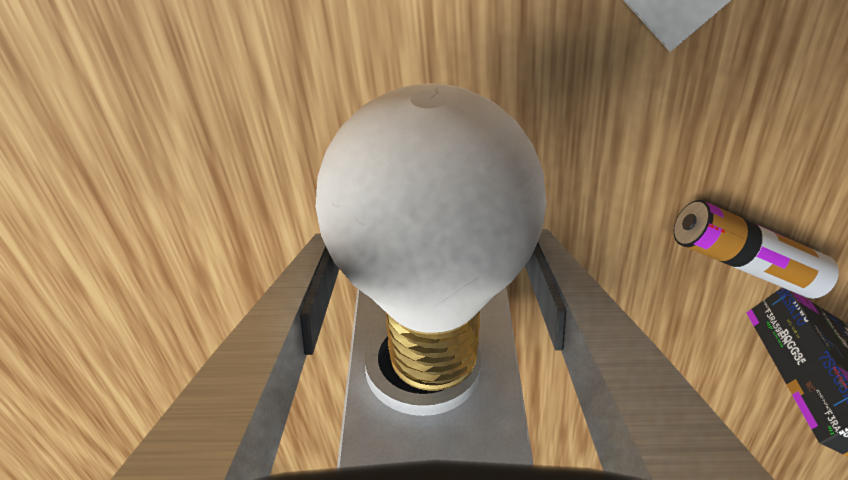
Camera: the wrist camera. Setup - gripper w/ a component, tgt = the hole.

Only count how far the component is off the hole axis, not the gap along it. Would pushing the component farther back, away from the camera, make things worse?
No
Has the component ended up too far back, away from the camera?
No
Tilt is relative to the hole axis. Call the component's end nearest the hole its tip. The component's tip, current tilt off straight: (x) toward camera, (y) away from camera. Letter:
y
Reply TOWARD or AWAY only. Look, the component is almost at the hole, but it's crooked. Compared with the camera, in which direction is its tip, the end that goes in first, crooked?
AWAY
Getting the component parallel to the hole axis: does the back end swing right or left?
right
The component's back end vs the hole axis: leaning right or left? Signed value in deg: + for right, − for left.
-2
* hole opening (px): [423, 356]
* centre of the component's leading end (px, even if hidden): [433, 355]
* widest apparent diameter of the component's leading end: 80 px
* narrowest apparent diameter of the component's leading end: 64 px
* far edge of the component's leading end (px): [434, 325]
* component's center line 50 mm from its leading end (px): [431, 224]
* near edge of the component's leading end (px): [433, 389]
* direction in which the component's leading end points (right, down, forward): [0.02, 0.75, 0.66]
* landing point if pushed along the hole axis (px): [433, 361]
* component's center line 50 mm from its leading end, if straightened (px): [437, 220]
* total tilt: 3°
